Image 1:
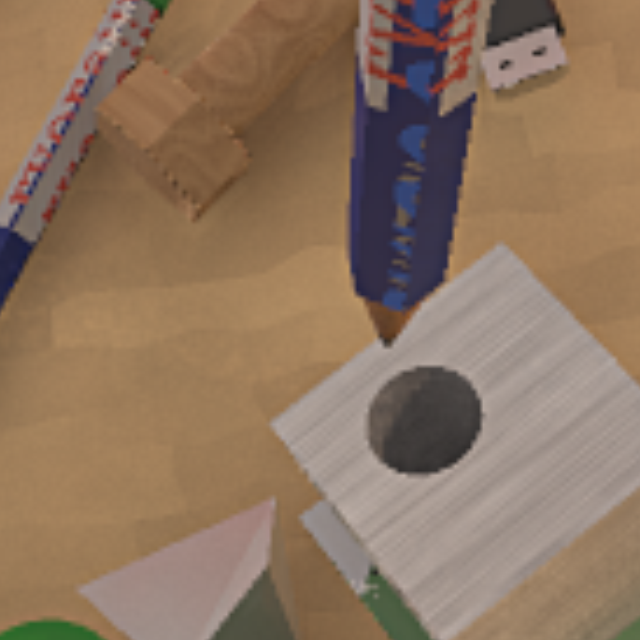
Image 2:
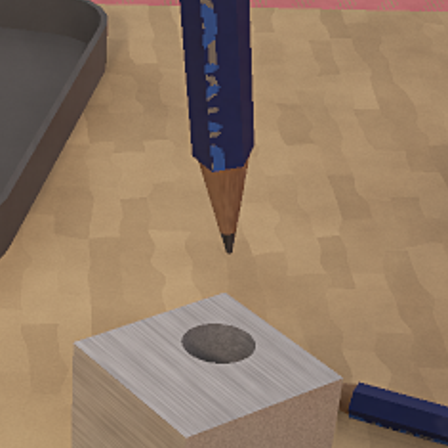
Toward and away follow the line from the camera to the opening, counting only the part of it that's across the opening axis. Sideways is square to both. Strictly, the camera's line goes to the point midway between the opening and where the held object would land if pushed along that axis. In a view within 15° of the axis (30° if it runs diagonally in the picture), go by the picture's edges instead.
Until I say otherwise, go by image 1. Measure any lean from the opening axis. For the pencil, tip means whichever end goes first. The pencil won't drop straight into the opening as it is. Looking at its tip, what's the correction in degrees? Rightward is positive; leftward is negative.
+11°

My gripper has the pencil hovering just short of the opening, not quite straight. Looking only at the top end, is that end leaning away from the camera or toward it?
Toward the camera.
